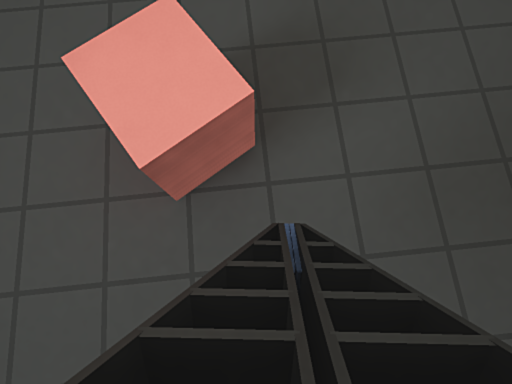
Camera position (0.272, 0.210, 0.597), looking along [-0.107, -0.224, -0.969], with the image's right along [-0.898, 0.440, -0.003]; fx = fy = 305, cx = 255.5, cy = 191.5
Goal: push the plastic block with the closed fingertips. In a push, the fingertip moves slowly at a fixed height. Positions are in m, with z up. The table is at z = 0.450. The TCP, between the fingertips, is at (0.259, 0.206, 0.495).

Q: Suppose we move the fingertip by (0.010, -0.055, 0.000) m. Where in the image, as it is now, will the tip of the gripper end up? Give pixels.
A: (194, 117)

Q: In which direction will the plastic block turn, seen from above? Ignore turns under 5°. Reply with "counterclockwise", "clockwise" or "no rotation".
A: no rotation
